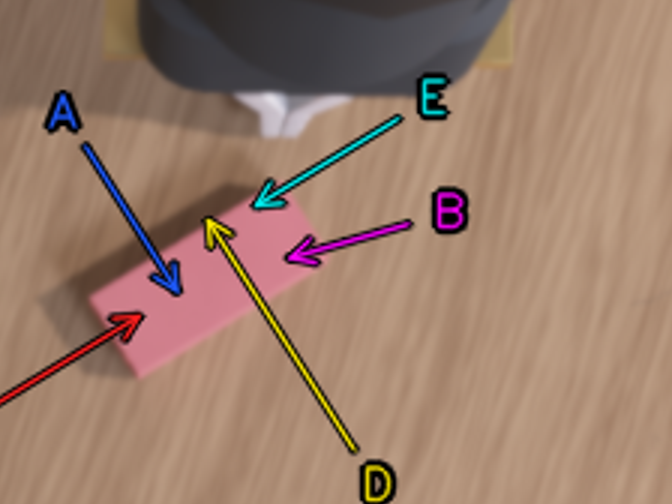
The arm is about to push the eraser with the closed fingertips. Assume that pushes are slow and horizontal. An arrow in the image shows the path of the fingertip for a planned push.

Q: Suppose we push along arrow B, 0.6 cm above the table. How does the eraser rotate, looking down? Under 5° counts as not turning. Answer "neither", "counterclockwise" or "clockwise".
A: neither
